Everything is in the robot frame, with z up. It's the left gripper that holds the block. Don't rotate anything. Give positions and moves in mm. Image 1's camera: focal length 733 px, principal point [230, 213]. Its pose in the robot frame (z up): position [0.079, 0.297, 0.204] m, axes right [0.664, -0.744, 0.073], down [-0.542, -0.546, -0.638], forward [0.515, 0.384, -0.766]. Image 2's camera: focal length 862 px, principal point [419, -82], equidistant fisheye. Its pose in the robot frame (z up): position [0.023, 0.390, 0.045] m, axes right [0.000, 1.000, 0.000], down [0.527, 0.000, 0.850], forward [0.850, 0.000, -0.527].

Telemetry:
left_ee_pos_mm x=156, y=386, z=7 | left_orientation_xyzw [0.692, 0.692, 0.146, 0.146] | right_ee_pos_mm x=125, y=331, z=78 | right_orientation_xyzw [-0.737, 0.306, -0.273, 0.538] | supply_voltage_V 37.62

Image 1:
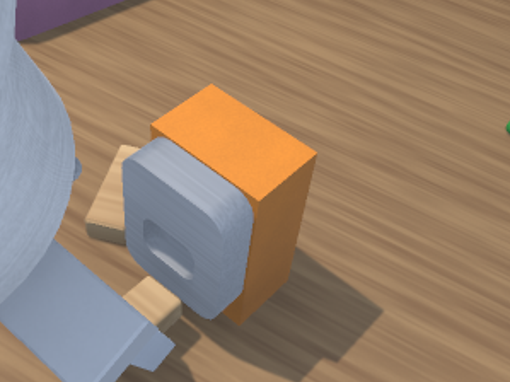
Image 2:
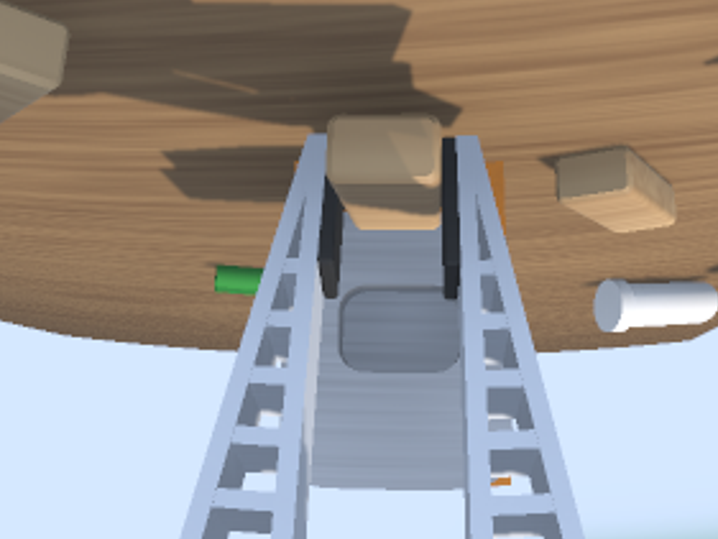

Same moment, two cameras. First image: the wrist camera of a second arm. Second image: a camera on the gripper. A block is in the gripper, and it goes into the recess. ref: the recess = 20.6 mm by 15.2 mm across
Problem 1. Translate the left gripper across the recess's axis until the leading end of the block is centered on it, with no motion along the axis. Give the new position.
x=156, y=387, z=29
